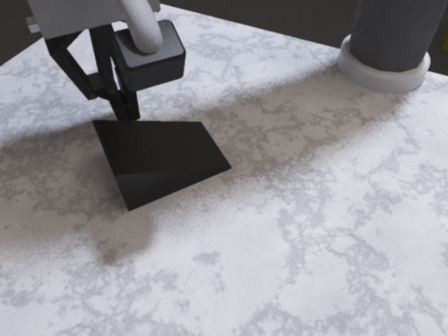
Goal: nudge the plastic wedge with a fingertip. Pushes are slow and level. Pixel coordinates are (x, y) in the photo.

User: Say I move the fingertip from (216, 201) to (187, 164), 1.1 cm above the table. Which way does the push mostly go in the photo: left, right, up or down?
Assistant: up

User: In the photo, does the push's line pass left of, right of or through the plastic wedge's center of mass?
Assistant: Right of it

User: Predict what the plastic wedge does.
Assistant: It slides, and turns counterclockwise by about 20° (seen from above).
